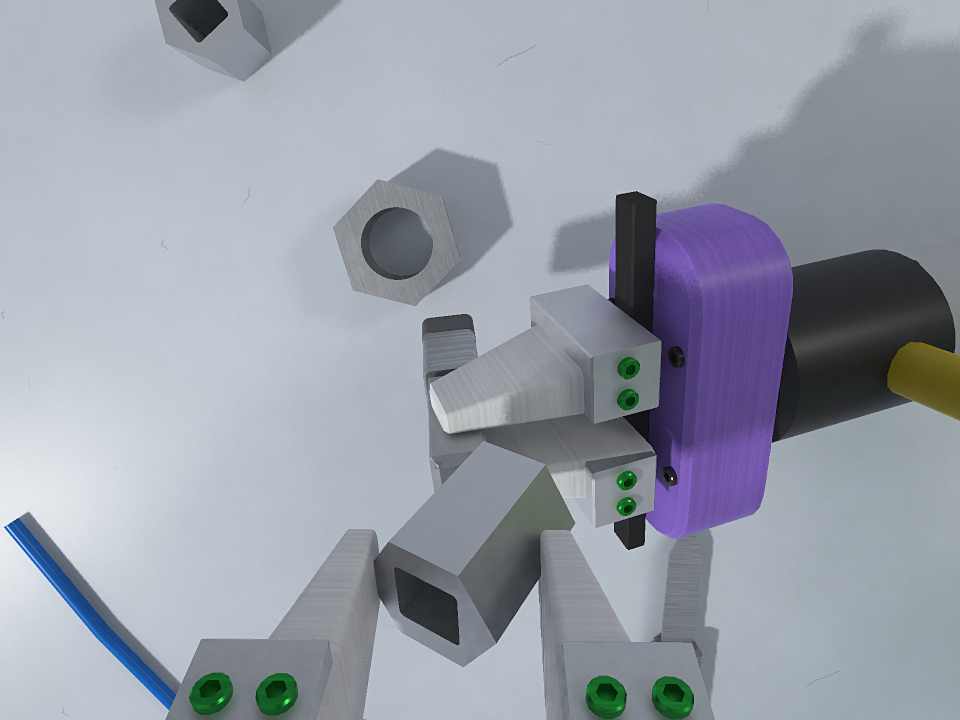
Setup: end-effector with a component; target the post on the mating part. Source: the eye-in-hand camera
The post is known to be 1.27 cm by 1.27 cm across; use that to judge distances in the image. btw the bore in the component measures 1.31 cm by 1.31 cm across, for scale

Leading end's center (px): (514, 496)
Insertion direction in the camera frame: [-0.08, -0.46, 0.88]
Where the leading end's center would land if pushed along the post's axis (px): (509, 472)

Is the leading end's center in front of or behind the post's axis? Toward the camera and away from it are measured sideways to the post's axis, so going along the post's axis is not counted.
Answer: In front

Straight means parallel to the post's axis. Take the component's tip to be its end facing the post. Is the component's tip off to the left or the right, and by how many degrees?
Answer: The right, 36°

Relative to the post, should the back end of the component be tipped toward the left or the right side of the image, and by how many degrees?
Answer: Toward the right side, 36 degrees
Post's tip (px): (461, 481)

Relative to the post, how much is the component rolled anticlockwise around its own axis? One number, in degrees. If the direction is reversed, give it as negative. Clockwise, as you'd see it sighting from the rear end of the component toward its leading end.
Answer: -5

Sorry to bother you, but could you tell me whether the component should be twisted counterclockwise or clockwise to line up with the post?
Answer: Counterclockwise
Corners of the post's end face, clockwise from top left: (434, 465), (483, 459), (487, 497), (440, 503)
